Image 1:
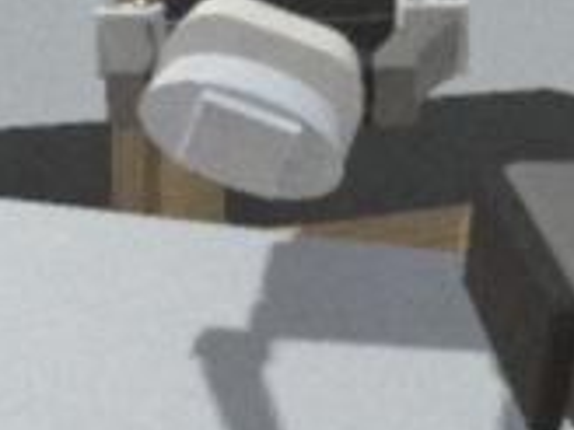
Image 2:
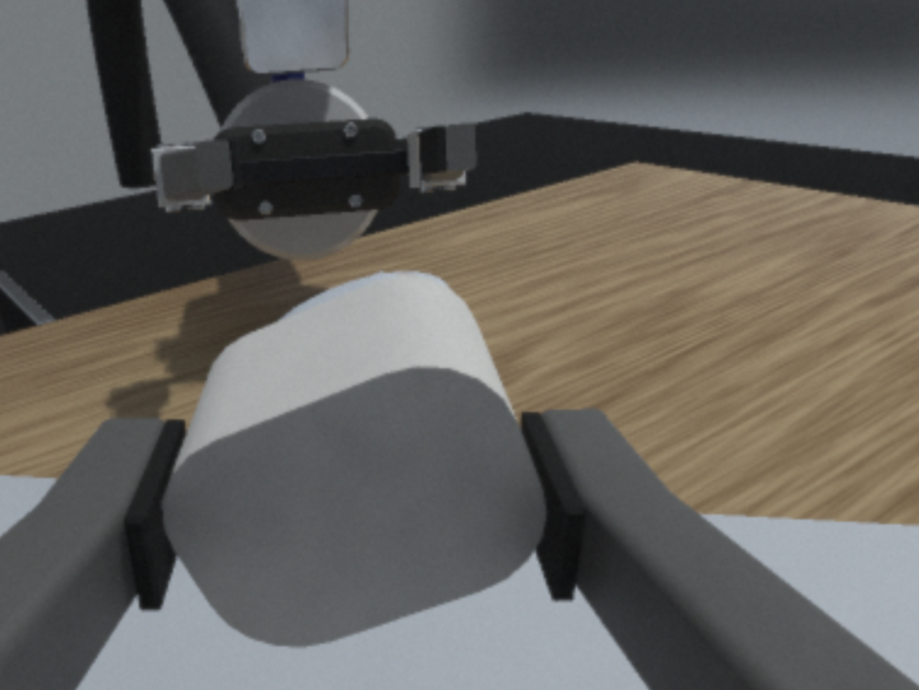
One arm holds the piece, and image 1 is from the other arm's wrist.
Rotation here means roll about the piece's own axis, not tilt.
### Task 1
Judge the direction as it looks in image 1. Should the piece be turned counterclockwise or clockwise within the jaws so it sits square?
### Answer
Counterclockwise
